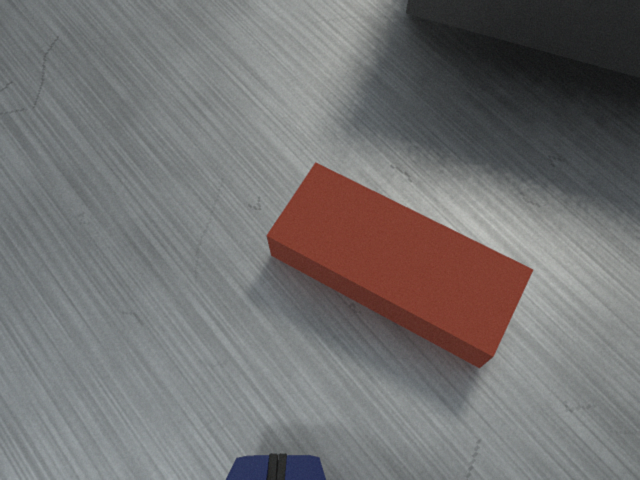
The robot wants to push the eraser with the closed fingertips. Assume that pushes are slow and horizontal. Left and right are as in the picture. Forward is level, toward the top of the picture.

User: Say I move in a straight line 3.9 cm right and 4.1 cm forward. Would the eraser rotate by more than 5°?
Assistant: Yes

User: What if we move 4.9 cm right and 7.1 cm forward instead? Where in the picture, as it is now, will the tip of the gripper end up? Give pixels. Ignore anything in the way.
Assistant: [474, 175]

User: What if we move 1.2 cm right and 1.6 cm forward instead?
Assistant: [334, 390]
